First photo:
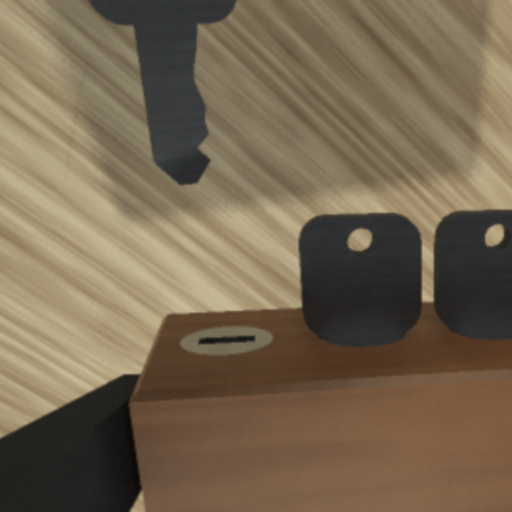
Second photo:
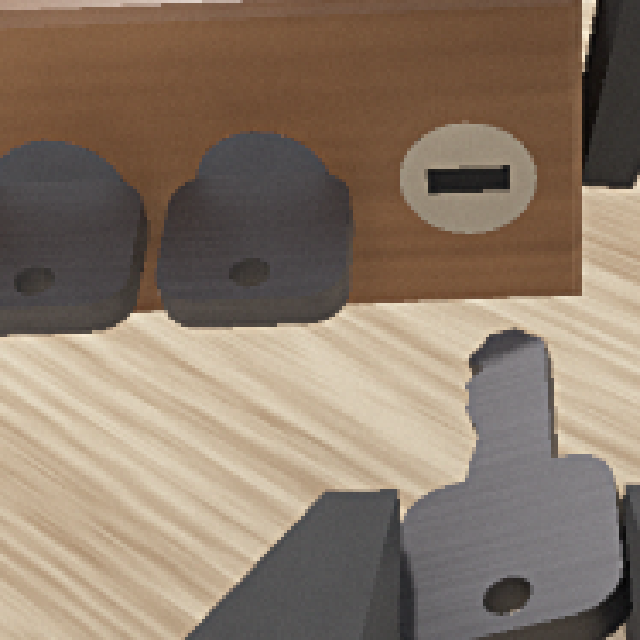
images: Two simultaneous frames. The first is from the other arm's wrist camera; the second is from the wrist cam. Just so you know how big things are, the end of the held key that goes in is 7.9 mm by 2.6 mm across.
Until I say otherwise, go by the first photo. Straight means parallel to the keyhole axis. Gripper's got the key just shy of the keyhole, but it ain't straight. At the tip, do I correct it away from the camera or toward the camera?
Toward
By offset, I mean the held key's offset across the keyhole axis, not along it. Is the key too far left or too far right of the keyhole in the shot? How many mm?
Left, 3 mm
